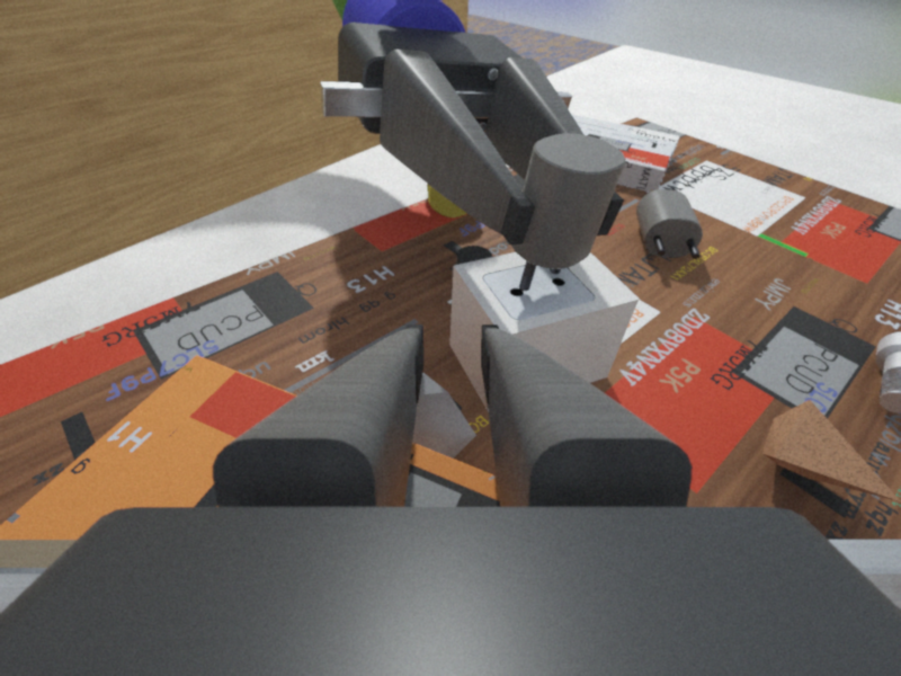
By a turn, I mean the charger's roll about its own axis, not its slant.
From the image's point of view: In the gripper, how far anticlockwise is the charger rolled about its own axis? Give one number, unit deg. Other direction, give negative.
19.6
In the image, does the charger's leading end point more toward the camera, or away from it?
Away
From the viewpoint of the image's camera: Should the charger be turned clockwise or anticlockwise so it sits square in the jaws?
Clockwise
